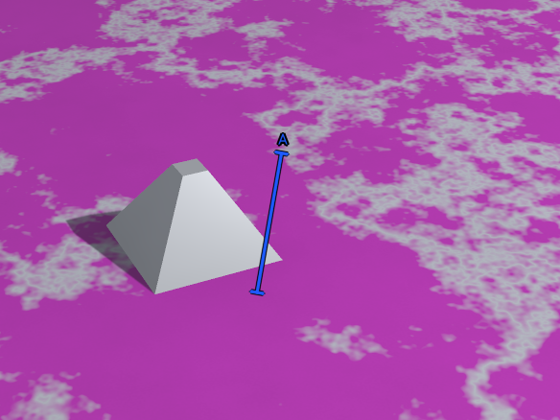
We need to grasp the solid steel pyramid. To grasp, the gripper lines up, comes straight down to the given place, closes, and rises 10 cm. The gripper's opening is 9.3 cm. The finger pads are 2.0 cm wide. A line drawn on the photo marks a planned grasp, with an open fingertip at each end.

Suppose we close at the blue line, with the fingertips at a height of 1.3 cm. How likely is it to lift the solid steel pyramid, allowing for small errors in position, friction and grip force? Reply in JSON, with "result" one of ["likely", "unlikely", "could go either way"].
{"result": "unlikely"}
